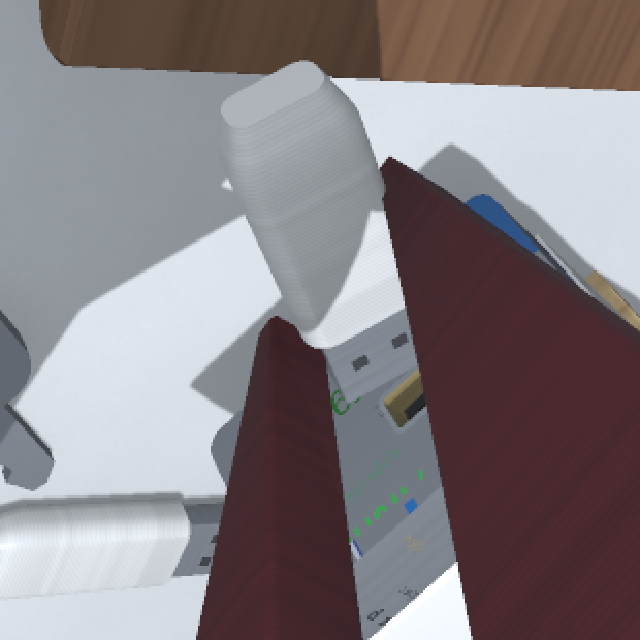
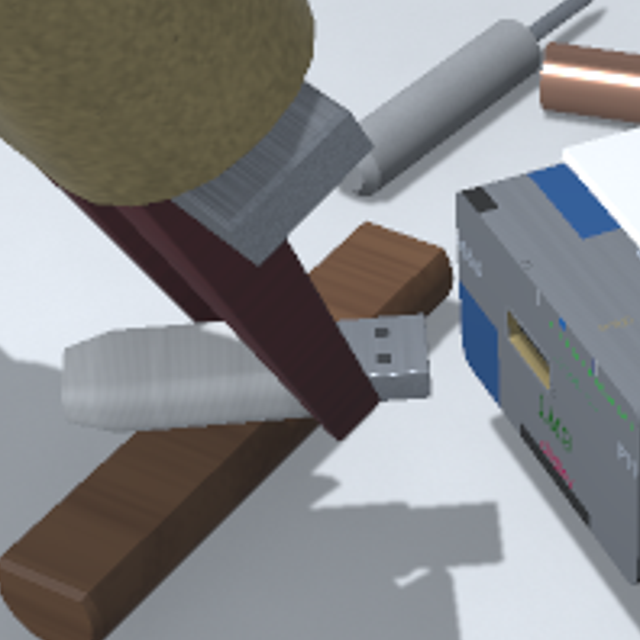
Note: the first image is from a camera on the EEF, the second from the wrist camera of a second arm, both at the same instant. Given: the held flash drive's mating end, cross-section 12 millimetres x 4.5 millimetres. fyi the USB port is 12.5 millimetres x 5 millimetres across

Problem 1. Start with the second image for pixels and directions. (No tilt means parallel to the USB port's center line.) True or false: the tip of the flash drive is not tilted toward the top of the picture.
True

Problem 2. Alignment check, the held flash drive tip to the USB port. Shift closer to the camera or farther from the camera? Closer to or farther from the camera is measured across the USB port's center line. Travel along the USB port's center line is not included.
Farther

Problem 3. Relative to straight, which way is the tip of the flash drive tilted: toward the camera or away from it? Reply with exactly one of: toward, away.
toward

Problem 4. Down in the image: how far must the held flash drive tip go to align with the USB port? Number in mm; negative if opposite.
3.1

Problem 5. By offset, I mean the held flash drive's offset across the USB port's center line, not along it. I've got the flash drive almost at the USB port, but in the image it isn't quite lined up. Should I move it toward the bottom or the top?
bottom
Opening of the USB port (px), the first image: (426, 383)
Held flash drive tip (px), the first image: (383, 367)
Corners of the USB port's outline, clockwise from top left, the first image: (382, 401), (451, 338), (471, 364), (399, 429)
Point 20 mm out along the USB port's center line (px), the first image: (343, 323)
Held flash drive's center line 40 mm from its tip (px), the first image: (288, 134)
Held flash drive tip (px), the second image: (428, 355)
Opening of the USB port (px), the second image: (528, 349)
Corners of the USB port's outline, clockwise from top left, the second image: (507, 308), (549, 362), (549, 391), (508, 338)
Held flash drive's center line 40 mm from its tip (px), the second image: (112, 381)
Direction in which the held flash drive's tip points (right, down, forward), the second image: [0.99, -0.09, 0.10]
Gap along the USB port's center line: 14.2 mm
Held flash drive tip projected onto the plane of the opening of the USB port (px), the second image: (528, 325)
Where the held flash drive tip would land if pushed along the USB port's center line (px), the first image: (441, 408)

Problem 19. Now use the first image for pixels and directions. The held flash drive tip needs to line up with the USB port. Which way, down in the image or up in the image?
Up

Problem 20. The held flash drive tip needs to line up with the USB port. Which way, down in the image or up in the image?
Up

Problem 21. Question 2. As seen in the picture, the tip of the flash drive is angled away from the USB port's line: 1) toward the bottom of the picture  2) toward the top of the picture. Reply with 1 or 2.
1

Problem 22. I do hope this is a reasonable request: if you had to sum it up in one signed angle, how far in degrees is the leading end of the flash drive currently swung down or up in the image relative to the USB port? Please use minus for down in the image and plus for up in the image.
-20°

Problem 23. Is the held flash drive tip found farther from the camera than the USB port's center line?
No
